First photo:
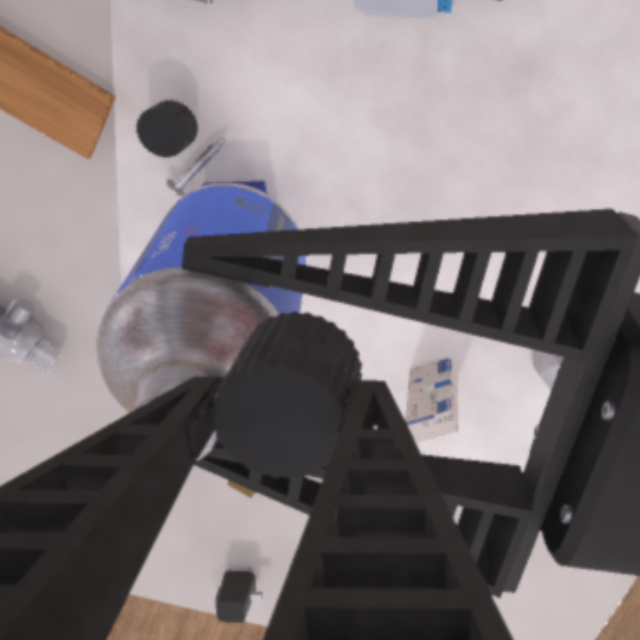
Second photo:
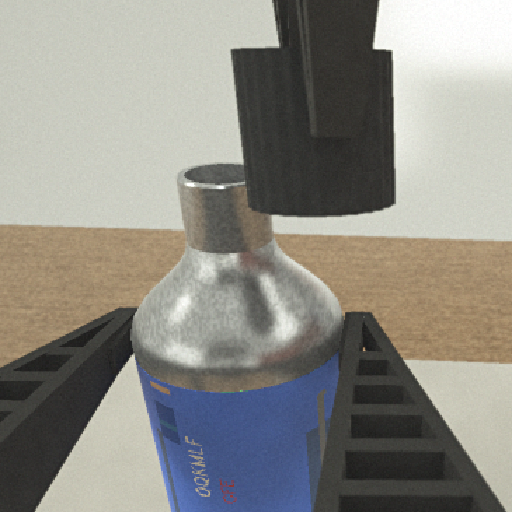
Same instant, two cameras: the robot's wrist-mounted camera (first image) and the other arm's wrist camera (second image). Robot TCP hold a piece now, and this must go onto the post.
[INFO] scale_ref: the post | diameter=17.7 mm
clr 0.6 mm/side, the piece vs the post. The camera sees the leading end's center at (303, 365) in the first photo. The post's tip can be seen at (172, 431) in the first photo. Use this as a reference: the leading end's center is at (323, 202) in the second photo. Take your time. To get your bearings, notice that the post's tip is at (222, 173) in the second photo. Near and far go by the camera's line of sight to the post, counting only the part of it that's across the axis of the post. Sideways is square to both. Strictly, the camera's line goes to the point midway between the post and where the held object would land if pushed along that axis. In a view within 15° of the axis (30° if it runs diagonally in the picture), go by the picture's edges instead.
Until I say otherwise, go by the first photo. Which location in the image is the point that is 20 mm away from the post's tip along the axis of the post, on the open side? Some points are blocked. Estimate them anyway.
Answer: (153, 486)
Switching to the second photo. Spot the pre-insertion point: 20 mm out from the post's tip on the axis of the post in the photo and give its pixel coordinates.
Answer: (208, 64)
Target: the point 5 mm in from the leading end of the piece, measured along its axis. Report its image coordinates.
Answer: (321, 172)
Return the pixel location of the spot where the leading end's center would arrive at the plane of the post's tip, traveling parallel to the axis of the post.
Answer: (323, 218)
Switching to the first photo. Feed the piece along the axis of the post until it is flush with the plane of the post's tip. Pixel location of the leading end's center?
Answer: (304, 359)
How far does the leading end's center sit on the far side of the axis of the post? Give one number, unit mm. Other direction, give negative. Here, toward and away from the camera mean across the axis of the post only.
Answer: -24.4
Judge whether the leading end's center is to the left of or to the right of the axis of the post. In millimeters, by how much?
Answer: right, 22.4 mm
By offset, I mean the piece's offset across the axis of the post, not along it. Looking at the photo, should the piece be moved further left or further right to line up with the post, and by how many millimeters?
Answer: Further left, 22.4 mm
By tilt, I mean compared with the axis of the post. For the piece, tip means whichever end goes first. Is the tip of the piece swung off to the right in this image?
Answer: Yes.
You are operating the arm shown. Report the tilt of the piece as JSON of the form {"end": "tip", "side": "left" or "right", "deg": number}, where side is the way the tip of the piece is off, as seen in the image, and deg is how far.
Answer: {"end": "tip", "side": "right", "deg": 8}
